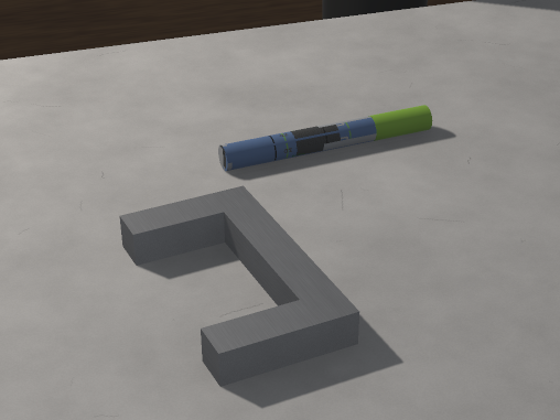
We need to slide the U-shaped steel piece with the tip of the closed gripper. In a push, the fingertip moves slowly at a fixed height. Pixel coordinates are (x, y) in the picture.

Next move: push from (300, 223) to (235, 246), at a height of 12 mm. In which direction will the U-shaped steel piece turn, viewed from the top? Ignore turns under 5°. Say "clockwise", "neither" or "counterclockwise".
counterclockwise
